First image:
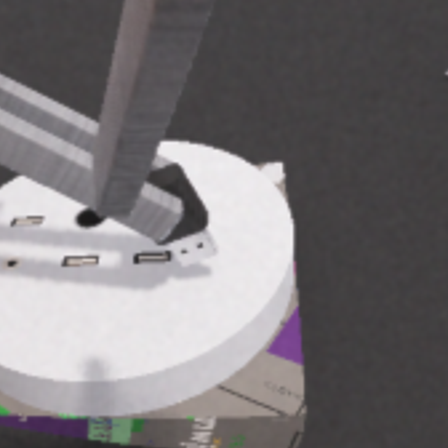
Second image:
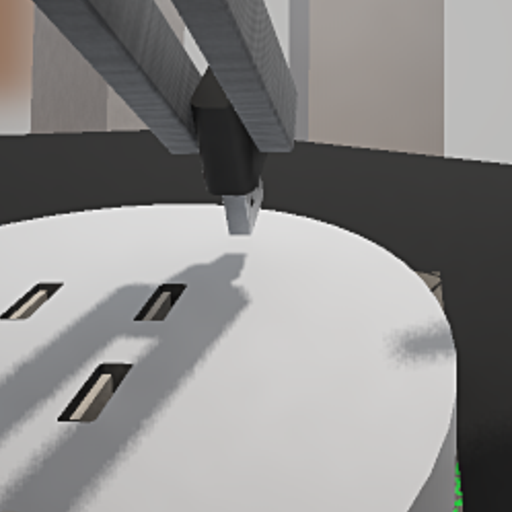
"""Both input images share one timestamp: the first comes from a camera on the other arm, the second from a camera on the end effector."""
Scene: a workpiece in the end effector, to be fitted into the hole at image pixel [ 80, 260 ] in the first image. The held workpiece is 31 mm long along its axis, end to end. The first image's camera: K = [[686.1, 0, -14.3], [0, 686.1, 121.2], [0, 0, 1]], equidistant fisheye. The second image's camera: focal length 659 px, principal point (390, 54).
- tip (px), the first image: (200, 256)
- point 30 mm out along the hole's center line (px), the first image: (61, 189)
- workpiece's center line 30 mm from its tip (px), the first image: (154, 184)
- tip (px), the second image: (246, 214)
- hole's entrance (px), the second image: (97, 390)
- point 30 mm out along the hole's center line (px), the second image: (82, 186)
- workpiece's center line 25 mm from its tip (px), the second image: (231, 110)
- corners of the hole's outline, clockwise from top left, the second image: (100, 363), (134, 363), (94, 422), (55, 421)
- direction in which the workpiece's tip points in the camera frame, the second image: [0.01, 0.88, 0.48]
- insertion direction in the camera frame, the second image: [0.00, 0.99, 0.14]
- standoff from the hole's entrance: 9.4 mm
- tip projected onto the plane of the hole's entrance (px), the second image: (248, 259)
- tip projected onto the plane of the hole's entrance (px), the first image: (203, 278)
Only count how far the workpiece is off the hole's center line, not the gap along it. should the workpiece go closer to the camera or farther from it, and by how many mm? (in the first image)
farther from the camera, 20.6 mm
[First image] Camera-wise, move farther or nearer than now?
Farther
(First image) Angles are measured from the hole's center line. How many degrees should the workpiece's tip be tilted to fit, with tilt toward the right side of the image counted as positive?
-20°
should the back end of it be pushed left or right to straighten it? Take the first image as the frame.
right
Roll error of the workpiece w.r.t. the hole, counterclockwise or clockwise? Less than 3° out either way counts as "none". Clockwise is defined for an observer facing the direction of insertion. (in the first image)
none
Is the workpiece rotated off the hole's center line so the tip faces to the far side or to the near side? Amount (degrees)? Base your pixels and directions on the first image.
near side, 5°
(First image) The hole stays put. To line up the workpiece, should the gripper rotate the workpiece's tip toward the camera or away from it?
Rotate the tip 5° away from the camera.
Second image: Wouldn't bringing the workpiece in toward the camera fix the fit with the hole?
Yes
